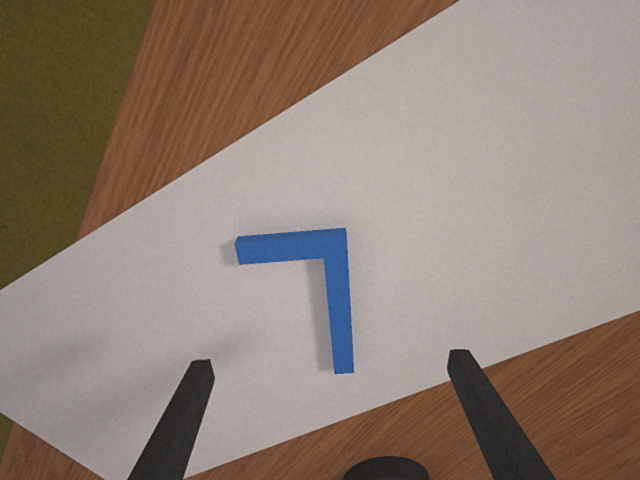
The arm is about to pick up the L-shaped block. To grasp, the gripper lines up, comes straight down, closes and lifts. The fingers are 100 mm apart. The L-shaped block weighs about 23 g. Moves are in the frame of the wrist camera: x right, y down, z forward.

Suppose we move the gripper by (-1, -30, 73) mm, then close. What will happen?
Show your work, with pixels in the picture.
Open fingertips: (248, 277) and (401, 270)
Their height above the table: 6 mm
Way in: clear.
The fingers overlap it by 5 mm from their tips.
Width at the pads: 16 mm
Once gripped, the pads press on it head-on.
Weight: about 23 g
Center of mass: (322, 290), 16 mm horizontally from the middle of where it's gripped
The pads can hold that.
Answer: It's held firmly, and lifts cleanly.

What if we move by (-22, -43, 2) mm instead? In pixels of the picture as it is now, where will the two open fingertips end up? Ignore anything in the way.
(163, 266) and (394, 255)

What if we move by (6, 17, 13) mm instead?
(233, 393) and (449, 384)

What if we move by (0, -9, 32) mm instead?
(233, 326) and (423, 318)
